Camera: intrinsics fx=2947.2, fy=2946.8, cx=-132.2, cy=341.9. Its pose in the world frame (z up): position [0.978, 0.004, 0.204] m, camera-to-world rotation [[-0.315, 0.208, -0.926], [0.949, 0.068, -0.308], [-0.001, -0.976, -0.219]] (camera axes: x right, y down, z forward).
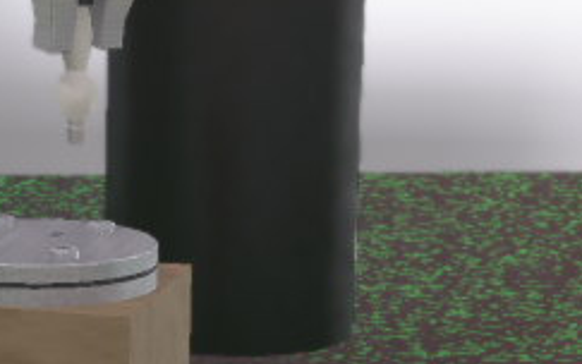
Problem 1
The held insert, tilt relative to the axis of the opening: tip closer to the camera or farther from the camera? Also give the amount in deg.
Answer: 0 degrees
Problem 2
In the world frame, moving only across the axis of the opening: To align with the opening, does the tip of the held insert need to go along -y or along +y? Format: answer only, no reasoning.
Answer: -y
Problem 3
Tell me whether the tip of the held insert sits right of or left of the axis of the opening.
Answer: right
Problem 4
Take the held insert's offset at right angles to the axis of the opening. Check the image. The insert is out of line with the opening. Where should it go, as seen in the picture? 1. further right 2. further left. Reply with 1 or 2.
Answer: 2
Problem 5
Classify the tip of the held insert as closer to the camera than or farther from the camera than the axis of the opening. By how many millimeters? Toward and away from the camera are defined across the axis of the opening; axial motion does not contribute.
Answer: Can't tell exactly from this view: somewhere between 9.0 mm closer and 3.0 mm farther. A closer look or another angle would help.
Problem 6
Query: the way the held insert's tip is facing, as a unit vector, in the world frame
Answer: [0.00, 0.00, -1.00]
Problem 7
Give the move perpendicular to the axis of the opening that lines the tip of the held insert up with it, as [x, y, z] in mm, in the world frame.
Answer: [2.2, -3.5, 0.0]
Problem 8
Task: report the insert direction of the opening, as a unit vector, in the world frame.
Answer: [0.00, 0.00, -1.00]
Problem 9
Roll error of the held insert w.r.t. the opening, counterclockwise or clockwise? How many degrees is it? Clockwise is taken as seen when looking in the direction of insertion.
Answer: Unclear from this view: probably between 9 degrees counterclockwise and 50 degrees counterclockwise. I'd look again from closer, or from another side.
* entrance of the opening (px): (55, 234)
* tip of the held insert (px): (74, 142)
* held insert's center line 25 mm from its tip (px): (76, 27)
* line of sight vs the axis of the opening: 79 degrees
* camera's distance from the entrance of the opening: 64.3 cm
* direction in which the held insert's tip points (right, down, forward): [0.00, 0.98, 0.22]
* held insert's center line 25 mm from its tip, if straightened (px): (76, 27)
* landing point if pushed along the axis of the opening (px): (73, 233)
